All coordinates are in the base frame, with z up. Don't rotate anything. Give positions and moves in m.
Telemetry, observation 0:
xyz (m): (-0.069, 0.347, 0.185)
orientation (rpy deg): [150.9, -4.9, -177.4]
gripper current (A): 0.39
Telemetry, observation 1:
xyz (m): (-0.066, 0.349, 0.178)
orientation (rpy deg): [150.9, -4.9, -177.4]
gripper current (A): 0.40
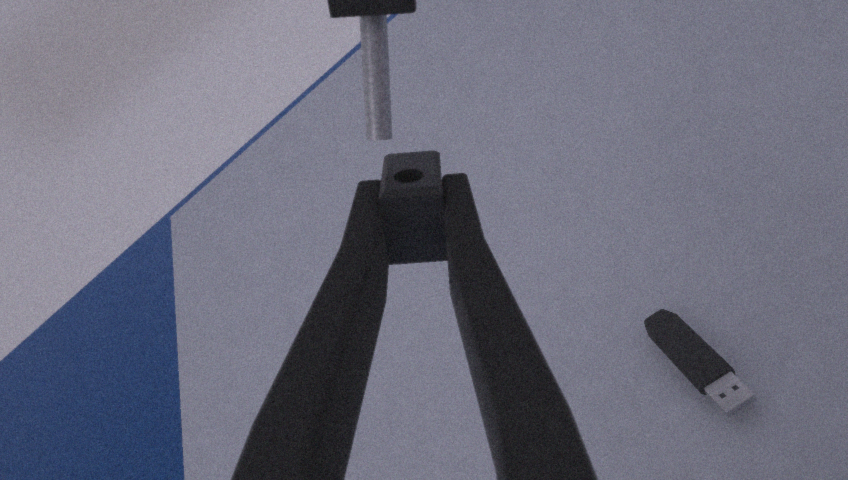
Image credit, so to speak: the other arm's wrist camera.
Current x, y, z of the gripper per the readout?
(-0.066, 0.349, 0.178)

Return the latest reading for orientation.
[150.9, -4.9, -177.4]
